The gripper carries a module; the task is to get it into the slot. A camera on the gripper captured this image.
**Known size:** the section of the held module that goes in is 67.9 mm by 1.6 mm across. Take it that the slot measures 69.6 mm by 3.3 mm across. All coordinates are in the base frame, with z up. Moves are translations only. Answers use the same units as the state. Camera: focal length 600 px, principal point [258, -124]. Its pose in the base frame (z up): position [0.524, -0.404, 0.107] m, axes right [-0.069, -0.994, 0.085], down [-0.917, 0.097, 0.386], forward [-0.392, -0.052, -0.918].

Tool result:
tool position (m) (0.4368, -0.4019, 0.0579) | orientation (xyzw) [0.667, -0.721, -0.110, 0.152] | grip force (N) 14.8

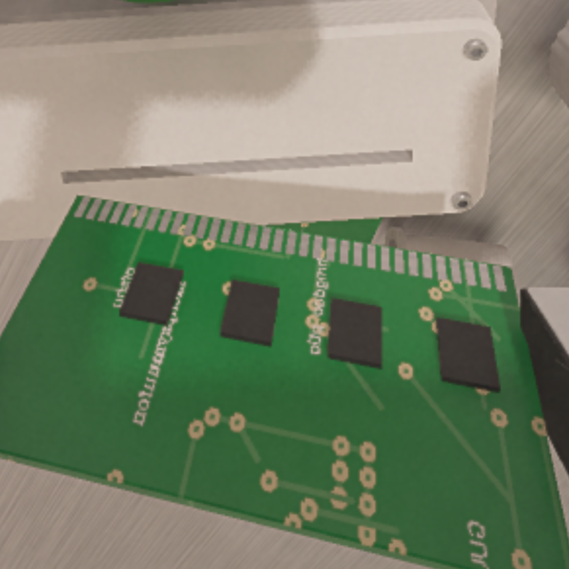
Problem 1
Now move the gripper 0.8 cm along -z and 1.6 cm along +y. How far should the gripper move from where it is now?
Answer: (0.0000, 0.0160, -0.0080)
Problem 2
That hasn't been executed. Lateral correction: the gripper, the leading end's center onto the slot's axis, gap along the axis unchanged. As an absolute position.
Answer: (0.4258, -0.3937, 0.0573)
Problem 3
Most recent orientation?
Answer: [0.667, -0.721, -0.110, 0.152]
